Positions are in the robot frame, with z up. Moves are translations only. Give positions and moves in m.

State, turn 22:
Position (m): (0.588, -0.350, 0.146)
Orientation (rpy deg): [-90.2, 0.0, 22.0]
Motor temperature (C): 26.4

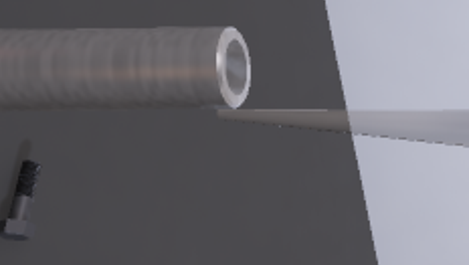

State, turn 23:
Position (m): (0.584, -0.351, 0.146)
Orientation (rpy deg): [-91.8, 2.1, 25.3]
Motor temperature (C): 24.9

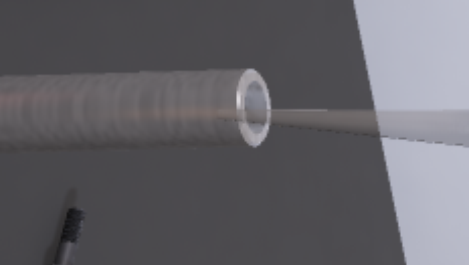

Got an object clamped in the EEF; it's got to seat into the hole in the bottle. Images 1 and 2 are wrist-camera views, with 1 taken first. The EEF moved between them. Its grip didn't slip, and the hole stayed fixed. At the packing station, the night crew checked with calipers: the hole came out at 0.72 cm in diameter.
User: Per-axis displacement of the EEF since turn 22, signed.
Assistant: (-0.004, -0.001, 0.000)

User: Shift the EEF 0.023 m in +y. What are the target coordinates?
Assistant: (0.584, -0.328, 0.146)
